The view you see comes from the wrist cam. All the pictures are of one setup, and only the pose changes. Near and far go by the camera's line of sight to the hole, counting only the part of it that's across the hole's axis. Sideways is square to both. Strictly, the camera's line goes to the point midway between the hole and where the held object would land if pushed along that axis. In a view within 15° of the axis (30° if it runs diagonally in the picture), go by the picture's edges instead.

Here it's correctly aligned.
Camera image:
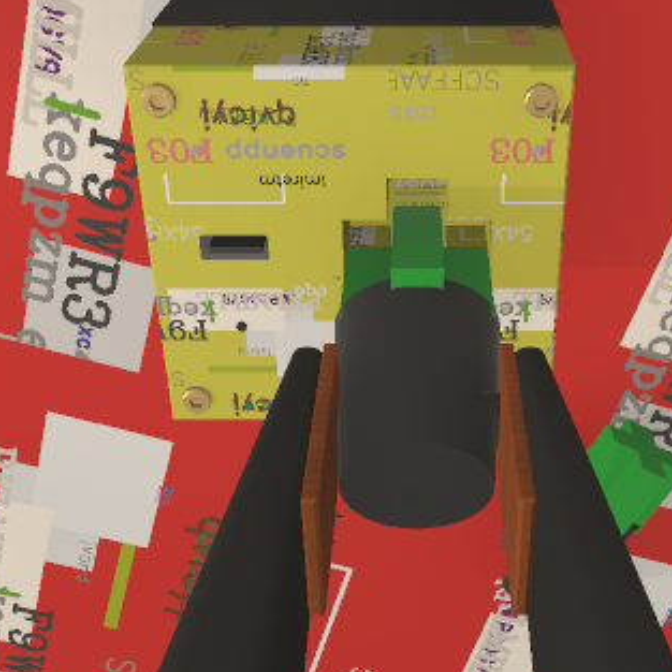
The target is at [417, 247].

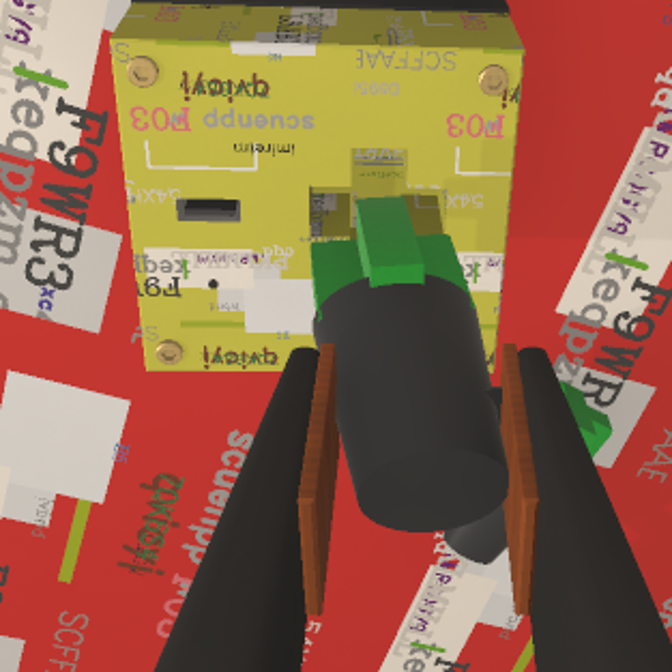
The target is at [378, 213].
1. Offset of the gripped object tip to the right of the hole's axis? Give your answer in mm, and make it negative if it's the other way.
0
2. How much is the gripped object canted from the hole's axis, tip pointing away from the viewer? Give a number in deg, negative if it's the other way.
-2

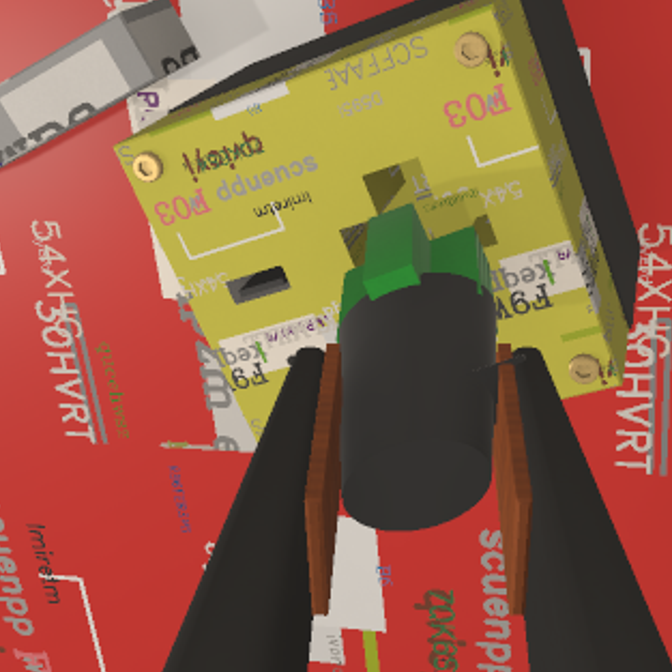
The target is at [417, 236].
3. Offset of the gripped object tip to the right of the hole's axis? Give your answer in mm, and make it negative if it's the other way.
3

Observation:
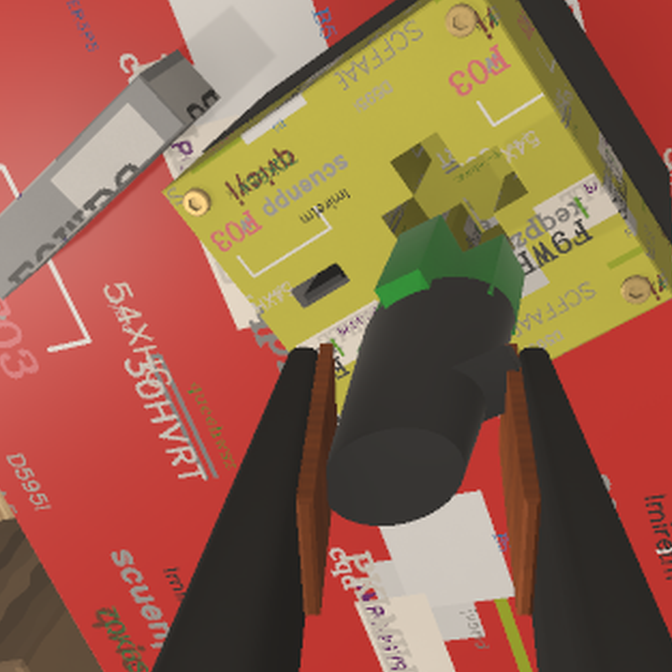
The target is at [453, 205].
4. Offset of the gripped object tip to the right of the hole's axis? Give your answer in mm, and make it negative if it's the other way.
5
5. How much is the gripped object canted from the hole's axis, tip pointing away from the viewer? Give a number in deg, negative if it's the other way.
1

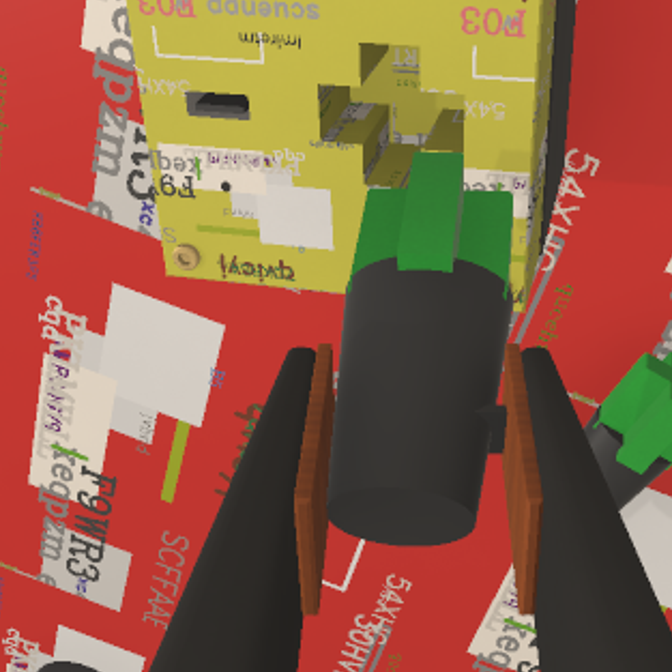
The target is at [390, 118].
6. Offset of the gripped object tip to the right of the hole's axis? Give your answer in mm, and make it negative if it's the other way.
15
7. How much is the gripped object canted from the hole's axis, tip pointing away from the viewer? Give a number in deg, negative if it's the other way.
-11

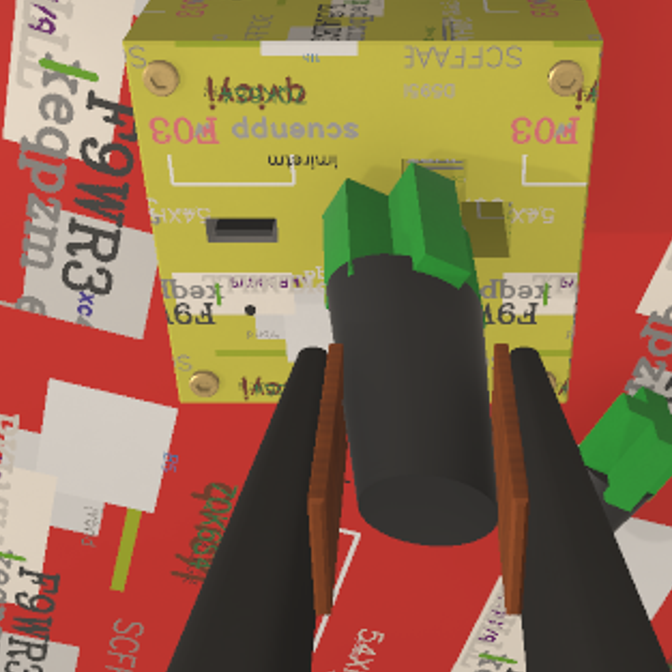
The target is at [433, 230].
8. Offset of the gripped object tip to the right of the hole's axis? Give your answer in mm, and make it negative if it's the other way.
-6
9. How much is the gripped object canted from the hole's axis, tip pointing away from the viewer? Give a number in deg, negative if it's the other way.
-9
